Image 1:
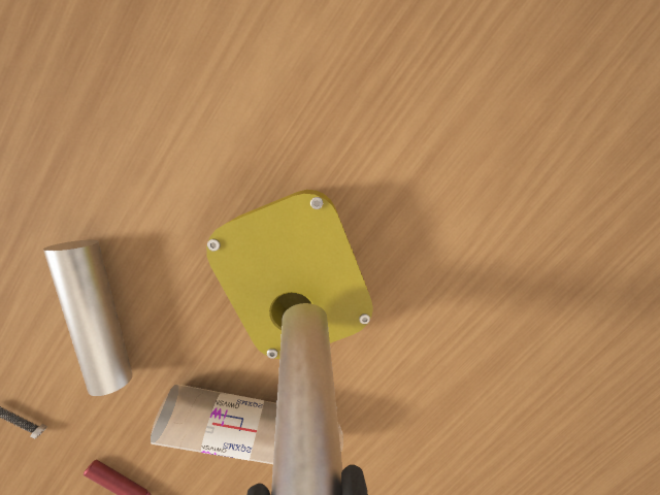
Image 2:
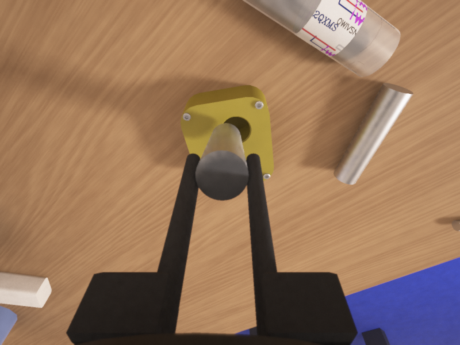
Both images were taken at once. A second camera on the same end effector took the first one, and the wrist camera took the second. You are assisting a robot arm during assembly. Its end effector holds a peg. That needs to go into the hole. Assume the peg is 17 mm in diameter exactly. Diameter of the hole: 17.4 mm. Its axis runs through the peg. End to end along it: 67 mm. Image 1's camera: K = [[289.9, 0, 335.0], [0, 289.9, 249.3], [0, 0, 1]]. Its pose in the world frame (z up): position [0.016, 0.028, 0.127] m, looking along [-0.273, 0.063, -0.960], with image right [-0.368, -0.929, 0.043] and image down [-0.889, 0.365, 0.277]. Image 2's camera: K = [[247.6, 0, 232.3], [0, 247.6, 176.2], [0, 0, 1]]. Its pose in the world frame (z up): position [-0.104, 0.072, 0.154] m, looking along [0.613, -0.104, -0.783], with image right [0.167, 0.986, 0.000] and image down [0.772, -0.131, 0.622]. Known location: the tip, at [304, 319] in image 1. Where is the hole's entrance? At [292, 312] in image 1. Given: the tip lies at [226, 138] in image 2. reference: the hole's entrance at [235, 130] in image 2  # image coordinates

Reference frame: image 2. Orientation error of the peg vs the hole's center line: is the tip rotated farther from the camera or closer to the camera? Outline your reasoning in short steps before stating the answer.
Tip at [226, 138]
50 mm back along its center line: [223, 161]
If it were straight, that would be at [223, 197]
The difference has a component of 31.6 px closer to the camera
At about 1.92 px/mm, that's 31.6 / 1.92 = 16.5 mm
Its rear end leans asin(16.5 / 50) = 19° that way, so its tip points farther from the camera
Answer: Farther
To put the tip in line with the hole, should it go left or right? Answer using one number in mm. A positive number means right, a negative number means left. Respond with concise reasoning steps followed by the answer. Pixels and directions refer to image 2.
Tip at [226, 138], hole at [235, 130]
Gap along the axis ≈ 8.3 mm
Pushed straight in, it lands at [226, 131]
Its miss has a component of 9.5 px left
Scale that way ≈ 1.66 px/mm
Offset = 9.5 / 1.66 = 5.7 mm
Answer: 5.7
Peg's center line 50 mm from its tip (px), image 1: [308, 478]
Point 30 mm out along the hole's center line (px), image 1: [283, 359]
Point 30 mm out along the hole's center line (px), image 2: [236, 158]
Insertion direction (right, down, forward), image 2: [0.00, -0.62, 0.78]
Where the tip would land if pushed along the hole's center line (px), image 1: [306, 309]
